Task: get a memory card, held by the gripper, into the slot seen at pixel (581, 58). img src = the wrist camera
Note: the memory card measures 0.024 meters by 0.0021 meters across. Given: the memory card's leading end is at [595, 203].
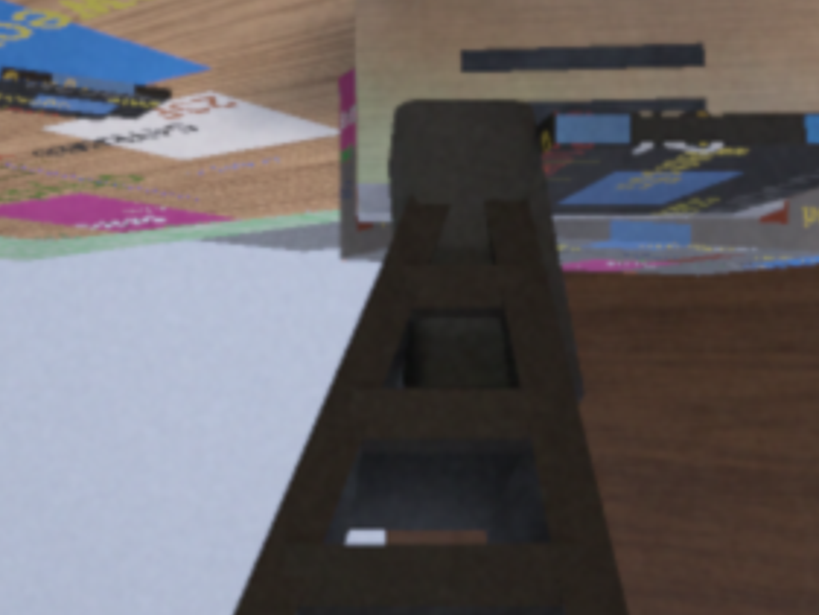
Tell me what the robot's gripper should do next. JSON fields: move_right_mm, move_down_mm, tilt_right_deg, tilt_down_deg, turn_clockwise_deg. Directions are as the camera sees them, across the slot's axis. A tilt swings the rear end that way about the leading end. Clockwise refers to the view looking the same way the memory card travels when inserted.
{"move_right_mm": 1.3, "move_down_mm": -16.7, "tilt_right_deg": -5, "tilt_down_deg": -1, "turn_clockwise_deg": 0}
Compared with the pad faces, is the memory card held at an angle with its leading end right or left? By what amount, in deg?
0 deg
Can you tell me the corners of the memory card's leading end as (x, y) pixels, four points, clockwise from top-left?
[462, 192], [727, 192], [729, 215], [462, 215]
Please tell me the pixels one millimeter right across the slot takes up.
10.0
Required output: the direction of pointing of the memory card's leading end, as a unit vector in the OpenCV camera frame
[0.00, 0.11, 0.99]
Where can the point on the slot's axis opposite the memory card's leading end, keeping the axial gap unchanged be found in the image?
[603, 24]
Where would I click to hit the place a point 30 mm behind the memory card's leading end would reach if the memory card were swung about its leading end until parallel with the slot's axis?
[693, 131]
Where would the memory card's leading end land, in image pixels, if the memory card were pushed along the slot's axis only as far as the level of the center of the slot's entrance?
[574, 219]
